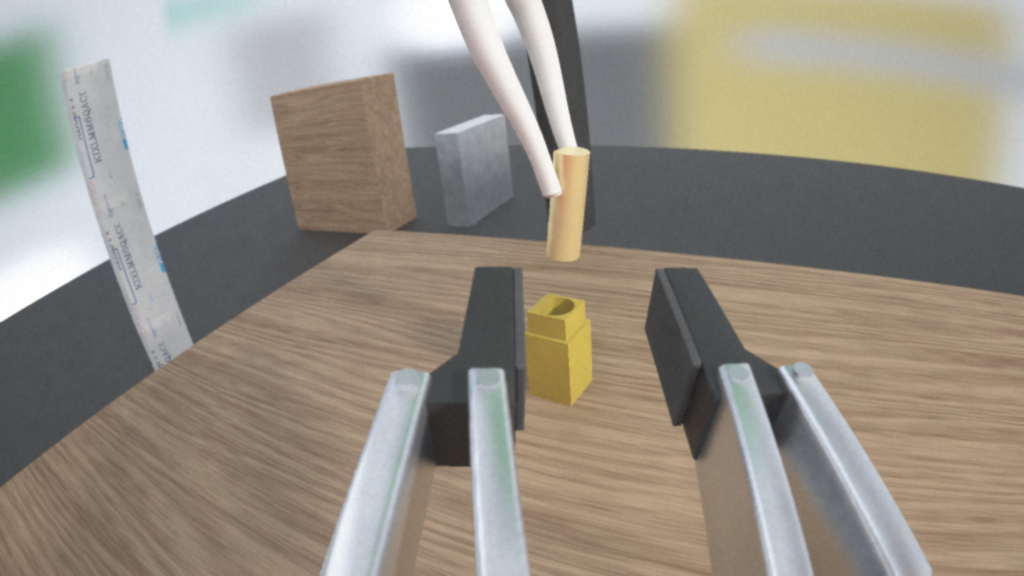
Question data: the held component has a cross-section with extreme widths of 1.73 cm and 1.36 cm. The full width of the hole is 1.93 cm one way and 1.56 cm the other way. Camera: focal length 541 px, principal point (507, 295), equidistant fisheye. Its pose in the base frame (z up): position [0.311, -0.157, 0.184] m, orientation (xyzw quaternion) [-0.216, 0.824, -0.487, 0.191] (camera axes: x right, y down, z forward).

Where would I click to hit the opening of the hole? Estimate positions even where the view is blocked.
(555, 306)

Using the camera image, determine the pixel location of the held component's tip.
(562, 253)

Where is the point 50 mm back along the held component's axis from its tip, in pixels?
(570, 154)

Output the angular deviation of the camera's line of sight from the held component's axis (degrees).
65 degrees

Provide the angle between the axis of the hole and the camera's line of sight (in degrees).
61 degrees

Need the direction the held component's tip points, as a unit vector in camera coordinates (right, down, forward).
[-0.04, 0.87, 0.50]

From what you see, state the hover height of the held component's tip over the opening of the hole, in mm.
28 mm

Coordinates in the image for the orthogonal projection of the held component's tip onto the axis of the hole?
(552, 255)

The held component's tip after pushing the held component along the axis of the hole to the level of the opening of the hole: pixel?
(565, 304)

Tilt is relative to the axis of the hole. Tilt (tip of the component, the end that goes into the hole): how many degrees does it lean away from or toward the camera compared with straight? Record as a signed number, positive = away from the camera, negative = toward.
2°

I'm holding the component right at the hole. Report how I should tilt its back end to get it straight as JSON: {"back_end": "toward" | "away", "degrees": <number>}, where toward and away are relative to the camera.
{"back_end": "away", "degrees": 2}

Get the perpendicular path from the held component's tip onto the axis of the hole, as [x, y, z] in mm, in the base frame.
[3.5, 3.8, 0.0]

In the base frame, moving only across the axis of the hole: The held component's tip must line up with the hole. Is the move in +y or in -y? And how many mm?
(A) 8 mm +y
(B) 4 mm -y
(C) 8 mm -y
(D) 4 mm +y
D

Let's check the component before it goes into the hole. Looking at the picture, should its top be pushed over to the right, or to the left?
Left

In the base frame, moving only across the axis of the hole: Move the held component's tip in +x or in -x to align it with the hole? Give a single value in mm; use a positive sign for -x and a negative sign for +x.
-4

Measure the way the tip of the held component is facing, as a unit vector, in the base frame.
[0.15, 0.04, -0.99]

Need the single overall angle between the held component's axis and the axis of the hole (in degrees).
9 degrees
